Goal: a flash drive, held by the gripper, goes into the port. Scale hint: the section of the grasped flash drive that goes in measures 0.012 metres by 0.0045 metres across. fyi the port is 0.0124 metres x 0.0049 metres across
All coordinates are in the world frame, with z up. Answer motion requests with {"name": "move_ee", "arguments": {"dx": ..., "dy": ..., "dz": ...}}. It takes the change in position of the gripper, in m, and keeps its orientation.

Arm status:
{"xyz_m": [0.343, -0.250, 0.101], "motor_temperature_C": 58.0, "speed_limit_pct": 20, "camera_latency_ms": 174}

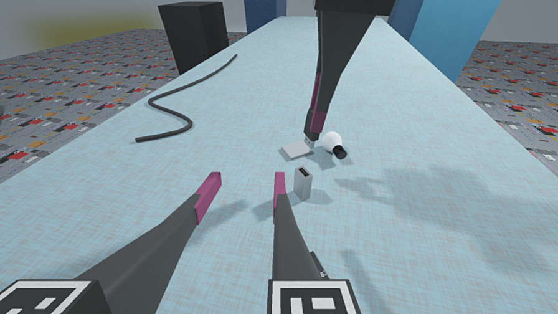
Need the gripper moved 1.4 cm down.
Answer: {"name": "move_ee", "arguments": {"dx": 0.000, "dy": 0.000, "dz": -0.014}}
